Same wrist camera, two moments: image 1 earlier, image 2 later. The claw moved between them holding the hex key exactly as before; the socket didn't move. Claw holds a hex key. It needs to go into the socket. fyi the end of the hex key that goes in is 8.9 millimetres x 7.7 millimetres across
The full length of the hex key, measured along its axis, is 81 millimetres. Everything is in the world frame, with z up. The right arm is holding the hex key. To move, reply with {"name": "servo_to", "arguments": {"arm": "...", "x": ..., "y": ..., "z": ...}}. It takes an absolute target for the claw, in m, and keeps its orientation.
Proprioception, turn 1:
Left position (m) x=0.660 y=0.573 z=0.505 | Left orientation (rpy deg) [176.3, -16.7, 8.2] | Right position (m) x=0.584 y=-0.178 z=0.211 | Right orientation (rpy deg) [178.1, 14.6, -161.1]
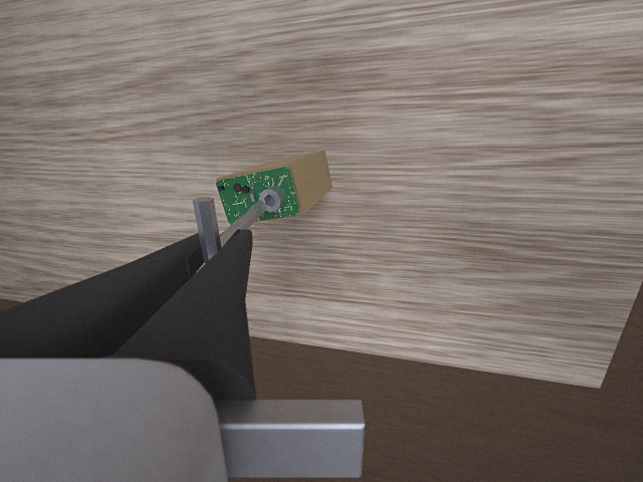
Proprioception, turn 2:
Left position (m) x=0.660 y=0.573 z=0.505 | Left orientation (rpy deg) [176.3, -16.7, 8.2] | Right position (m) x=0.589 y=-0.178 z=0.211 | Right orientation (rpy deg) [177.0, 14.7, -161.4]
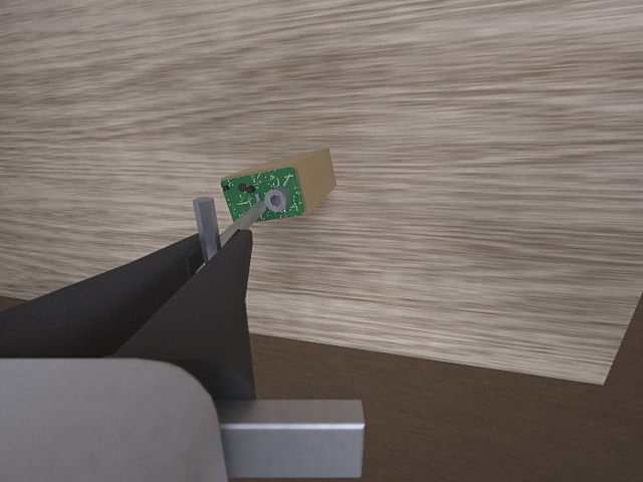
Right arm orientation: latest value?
[177.0, 14.7, -161.4]
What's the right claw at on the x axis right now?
0.589 m
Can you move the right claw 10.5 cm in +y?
{"name": "servo_to", "arguments": {"arm": "right", "x": 0.589, "y": -0.073, "z": 0.211}}
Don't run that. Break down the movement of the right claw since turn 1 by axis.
x=0.005 y=0.000 z=0.000
